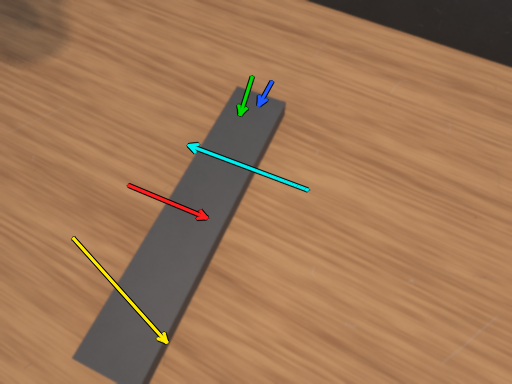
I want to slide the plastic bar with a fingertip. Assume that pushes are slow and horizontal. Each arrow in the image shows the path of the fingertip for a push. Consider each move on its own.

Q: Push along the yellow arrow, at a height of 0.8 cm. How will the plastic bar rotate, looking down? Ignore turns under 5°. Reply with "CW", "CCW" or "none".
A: CCW

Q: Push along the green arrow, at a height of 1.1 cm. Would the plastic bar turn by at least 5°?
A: No.

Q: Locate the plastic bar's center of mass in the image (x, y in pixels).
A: [198, 213]

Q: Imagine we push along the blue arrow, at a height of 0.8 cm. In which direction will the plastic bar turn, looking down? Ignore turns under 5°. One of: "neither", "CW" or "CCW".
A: neither
